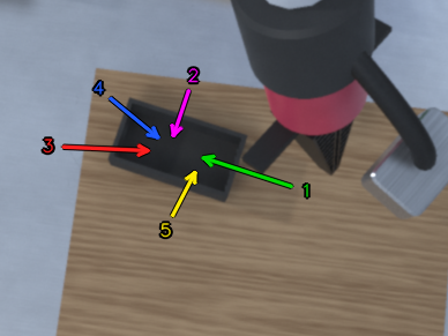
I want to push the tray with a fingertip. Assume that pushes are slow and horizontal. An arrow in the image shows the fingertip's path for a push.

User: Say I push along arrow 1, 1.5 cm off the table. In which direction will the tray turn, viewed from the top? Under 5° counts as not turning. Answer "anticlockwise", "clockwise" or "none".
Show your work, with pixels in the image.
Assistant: The push goes from [291, 186] to [203, 157].
In the image, it goes mostly left.
The center of mass is at [177, 151].
The push's line passes through the center of mass.
Pushing left, through the center of mass, slides it with almost no turn.
Answer: none
